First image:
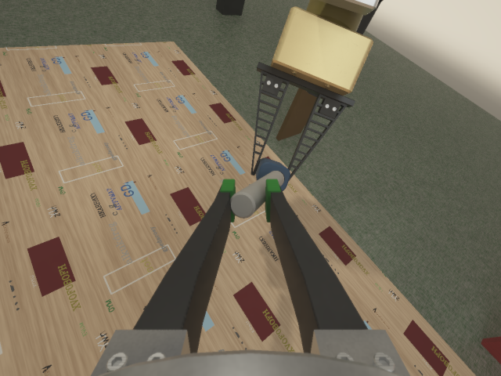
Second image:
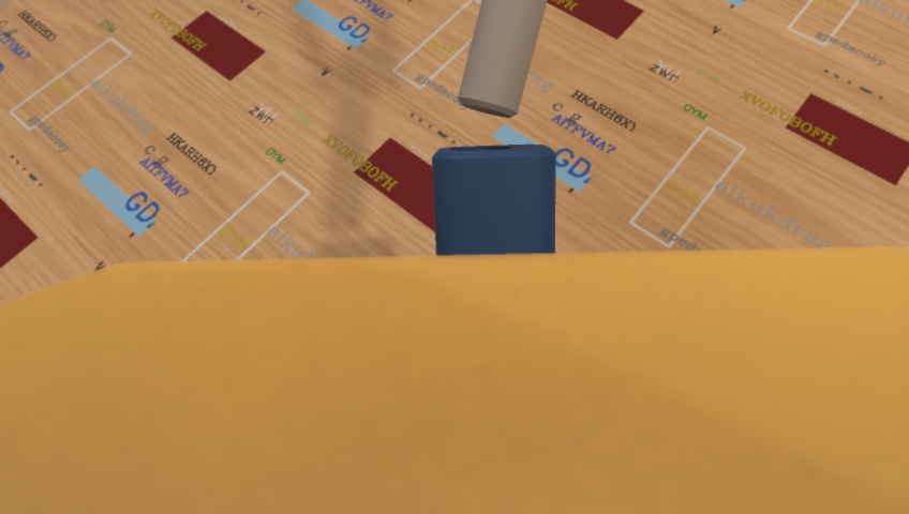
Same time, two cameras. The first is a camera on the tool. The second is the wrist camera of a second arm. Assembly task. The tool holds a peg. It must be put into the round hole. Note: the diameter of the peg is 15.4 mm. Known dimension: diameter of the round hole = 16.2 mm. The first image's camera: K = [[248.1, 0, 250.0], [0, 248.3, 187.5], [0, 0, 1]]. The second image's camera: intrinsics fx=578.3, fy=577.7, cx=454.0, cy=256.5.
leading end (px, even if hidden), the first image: [276, 178]
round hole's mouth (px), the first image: [276, 178]
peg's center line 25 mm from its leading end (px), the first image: [270, 183]
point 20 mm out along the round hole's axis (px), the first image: [278, 182]
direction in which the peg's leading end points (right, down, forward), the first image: [0.29, -0.19, 0.94]
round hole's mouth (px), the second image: [480, 148]
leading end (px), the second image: [486, 110]
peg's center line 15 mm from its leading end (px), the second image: [501, 50]
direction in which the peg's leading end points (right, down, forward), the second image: [-0.25, 0.96, 0.15]
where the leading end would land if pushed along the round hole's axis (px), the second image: [486, 148]
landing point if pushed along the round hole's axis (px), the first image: [275, 177]

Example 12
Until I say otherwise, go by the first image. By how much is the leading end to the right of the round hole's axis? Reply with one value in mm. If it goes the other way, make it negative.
-1.2

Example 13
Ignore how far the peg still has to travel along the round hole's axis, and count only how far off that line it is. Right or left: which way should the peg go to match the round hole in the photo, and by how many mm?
Right, 1.2 mm

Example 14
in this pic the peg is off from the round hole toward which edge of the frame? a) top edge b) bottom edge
a

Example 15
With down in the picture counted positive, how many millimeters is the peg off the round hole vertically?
-1.7 mm

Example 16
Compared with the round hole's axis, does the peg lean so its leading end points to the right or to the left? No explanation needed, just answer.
right

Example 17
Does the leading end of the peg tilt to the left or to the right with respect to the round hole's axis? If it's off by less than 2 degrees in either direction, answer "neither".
right

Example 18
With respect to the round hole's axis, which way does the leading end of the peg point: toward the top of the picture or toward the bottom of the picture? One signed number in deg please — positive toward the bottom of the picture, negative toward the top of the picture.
0
